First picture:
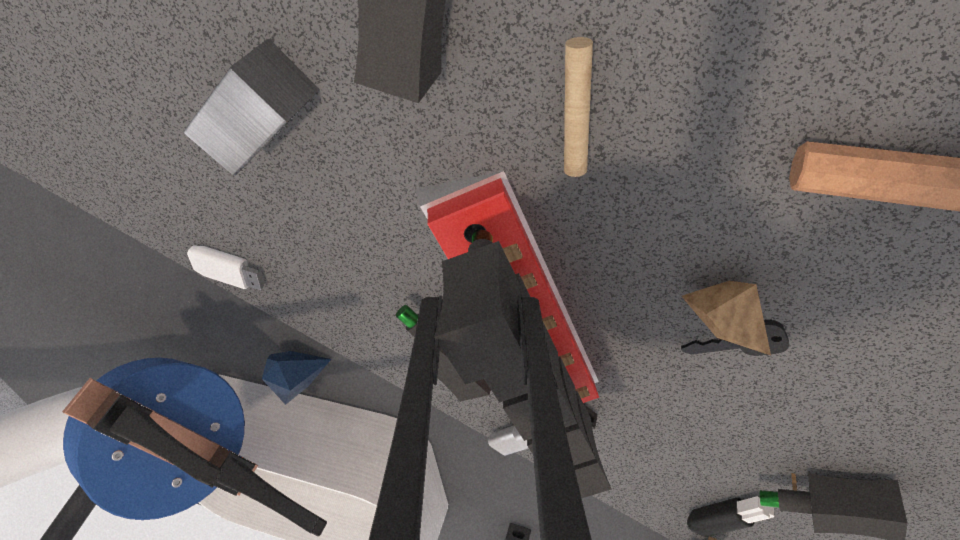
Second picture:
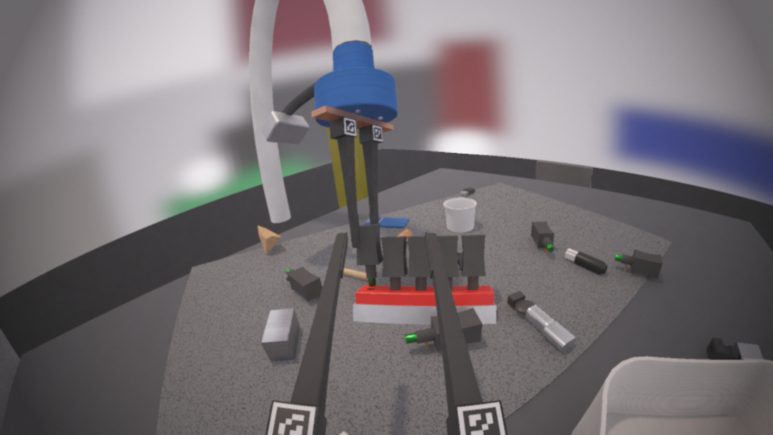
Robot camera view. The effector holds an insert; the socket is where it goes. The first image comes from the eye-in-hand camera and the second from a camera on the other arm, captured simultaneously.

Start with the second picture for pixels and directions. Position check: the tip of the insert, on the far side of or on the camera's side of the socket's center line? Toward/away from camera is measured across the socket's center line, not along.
Far side
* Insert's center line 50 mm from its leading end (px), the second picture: (367, 235)
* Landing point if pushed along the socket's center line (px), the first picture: (481, 233)
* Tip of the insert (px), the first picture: (482, 238)
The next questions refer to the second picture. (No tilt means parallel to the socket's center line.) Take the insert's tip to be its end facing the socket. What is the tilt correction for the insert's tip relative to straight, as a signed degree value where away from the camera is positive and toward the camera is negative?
-3°
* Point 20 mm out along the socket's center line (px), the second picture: (370, 269)
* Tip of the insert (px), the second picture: (372, 285)
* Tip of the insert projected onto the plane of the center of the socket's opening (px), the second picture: (372, 288)
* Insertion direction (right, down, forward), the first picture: [-0.08, -0.60, 0.80]
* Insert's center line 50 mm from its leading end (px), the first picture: (482, 328)
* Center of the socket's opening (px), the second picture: (370, 289)
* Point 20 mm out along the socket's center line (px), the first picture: (479, 265)
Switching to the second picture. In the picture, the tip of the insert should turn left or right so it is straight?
left
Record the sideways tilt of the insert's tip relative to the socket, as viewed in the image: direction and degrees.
Right, 3°
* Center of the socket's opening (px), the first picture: (475, 233)
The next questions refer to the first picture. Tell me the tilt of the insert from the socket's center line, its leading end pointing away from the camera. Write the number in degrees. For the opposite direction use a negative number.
+1
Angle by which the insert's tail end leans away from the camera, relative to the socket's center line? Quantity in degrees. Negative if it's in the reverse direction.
-1
